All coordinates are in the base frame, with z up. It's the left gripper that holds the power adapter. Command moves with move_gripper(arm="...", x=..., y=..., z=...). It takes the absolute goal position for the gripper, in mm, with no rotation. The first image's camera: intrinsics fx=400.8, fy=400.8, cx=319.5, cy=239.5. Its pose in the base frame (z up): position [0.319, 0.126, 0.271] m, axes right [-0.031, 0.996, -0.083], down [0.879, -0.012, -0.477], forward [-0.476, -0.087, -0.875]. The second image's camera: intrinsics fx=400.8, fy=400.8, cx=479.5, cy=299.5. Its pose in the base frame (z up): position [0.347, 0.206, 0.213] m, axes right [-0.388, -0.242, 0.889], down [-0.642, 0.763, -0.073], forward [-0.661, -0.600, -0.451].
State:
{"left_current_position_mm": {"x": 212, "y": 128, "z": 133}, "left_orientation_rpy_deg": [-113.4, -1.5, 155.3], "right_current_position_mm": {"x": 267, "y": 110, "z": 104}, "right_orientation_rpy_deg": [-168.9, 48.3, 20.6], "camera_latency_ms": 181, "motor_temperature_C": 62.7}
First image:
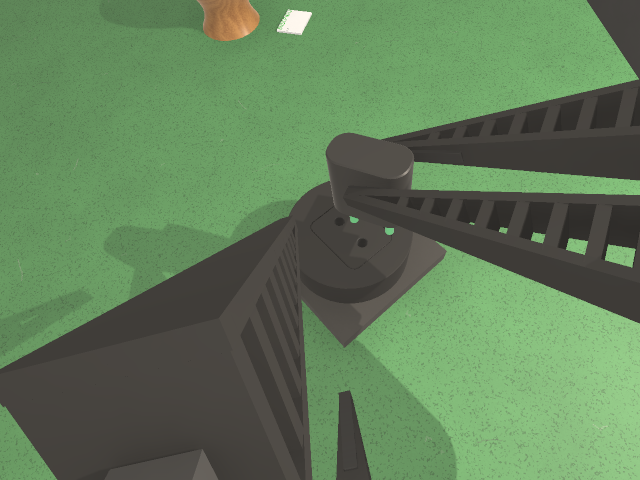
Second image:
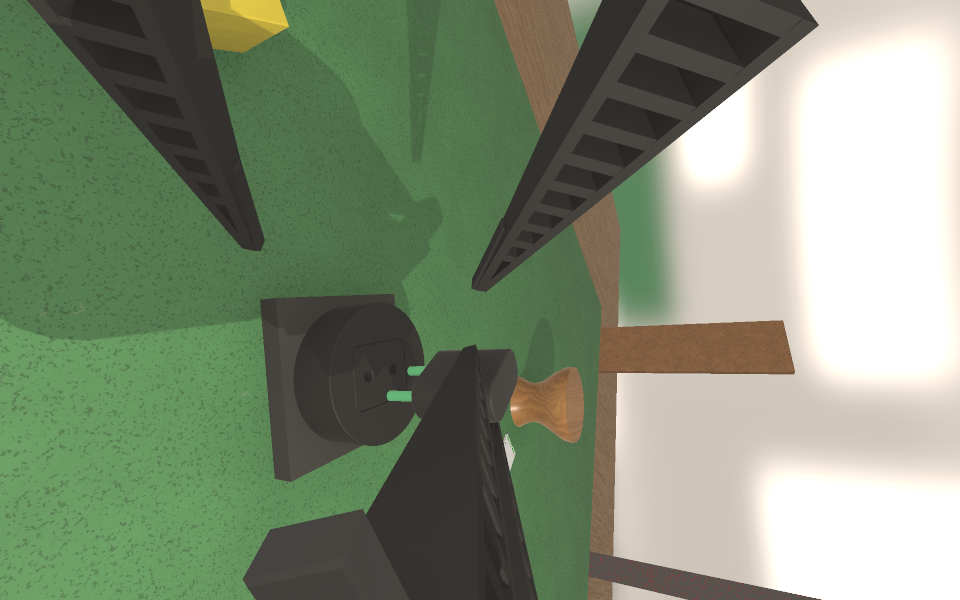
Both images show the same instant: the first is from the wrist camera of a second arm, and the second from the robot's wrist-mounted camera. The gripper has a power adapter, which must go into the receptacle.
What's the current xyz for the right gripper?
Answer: {"x": 267, "y": 110, "z": 104}

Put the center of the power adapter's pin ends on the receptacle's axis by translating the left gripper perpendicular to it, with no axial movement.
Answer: move_gripper(arm="left", x=202, y=117, z=133)
